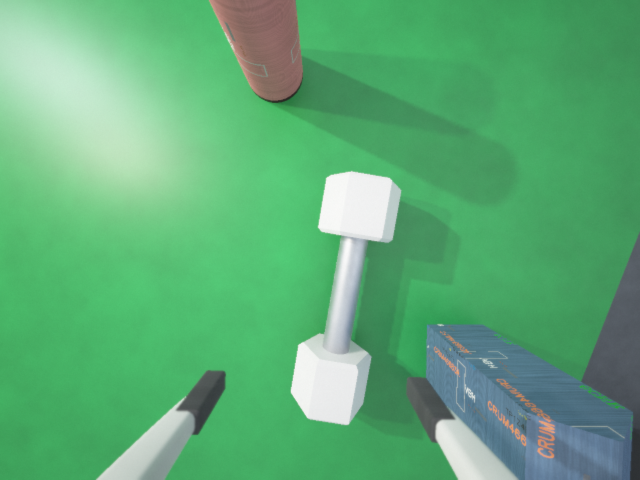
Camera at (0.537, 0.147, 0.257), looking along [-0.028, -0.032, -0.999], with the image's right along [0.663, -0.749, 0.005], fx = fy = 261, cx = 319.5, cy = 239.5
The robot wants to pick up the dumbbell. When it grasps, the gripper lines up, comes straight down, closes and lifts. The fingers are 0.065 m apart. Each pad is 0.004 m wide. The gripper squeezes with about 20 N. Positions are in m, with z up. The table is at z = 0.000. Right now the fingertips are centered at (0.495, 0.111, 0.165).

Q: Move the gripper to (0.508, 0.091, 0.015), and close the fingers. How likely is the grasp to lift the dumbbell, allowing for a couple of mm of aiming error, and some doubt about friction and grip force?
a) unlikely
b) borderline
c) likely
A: b
